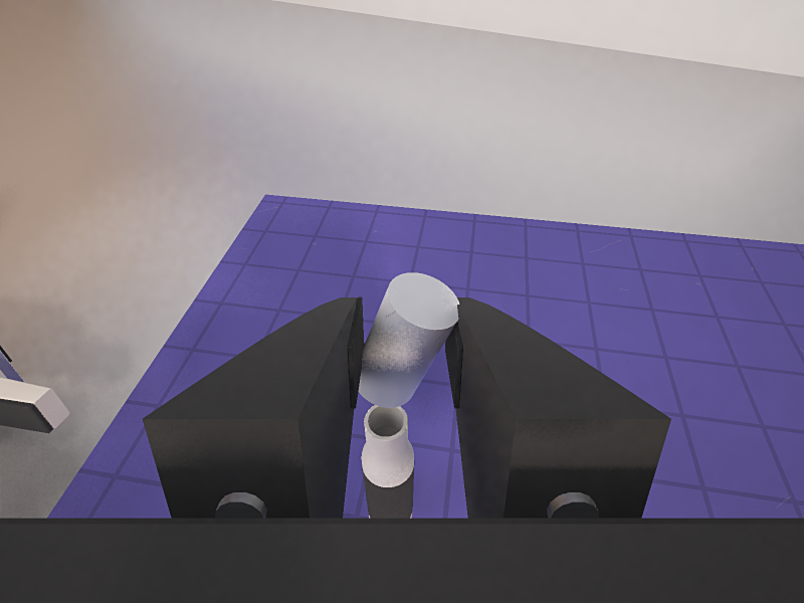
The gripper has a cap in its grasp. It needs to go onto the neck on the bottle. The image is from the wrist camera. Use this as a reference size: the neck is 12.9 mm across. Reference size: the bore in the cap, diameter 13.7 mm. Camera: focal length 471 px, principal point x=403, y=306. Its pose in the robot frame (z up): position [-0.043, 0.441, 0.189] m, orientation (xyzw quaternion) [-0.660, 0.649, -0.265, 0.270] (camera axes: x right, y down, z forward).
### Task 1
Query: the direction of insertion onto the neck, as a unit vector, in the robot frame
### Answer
[0.00, 0.00, -1.00]

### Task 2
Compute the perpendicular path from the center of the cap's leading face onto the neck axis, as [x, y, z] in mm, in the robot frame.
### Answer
[0.0, 0.0, 0.0]

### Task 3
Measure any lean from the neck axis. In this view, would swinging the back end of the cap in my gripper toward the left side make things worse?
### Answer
No

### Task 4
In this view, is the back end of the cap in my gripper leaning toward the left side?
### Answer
No

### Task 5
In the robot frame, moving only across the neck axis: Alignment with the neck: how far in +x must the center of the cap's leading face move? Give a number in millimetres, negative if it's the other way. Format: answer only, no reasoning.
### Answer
0.0

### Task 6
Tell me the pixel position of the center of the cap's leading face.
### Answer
x=384, y=380

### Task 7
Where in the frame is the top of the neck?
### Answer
x=386, y=420

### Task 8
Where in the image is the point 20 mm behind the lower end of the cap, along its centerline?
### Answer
x=408, y=332

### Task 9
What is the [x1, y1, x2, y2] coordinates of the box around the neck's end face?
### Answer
[364, 401, 408, 440]

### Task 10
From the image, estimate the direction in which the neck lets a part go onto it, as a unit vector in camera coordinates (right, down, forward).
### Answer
[0.00, 0.70, 0.71]

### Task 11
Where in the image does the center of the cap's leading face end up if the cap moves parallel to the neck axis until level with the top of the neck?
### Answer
x=386, y=420
